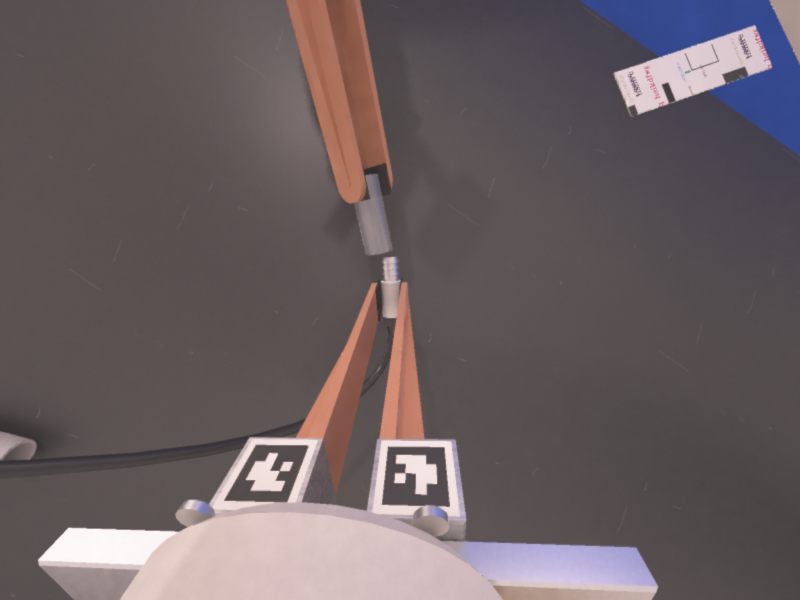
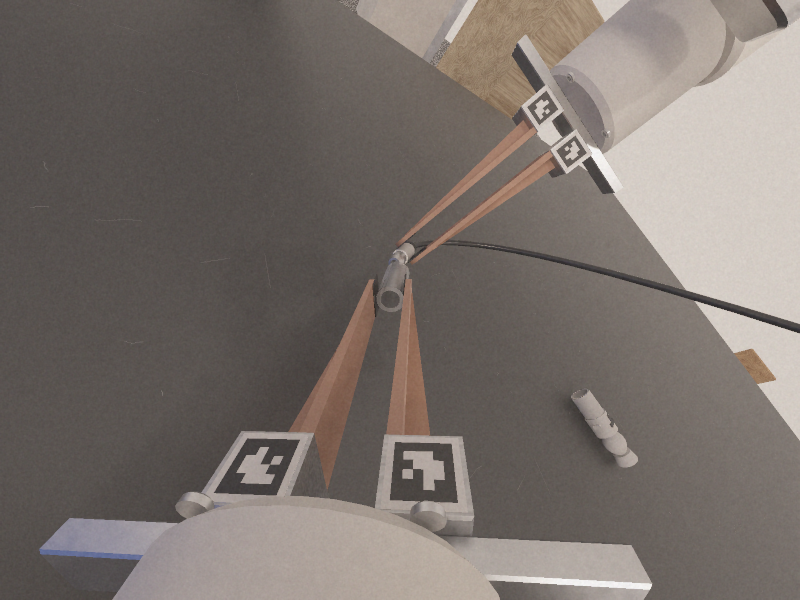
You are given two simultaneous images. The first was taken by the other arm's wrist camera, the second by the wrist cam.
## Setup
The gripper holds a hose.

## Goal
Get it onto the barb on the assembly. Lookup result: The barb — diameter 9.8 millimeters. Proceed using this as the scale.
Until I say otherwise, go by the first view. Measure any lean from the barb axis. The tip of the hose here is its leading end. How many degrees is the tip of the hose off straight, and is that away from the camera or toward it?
6°, away from the camera

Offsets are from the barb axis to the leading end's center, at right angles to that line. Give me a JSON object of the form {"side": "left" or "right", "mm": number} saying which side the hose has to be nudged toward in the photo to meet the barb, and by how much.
{"side": "right", "mm": 5.8}

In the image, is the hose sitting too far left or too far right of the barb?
Left

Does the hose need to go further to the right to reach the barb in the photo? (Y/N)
Y

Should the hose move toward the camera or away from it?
toward

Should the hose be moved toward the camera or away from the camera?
toward the camera

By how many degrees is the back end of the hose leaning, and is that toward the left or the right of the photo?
9°, toward the left.

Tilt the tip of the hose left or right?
Left

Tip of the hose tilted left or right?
Right
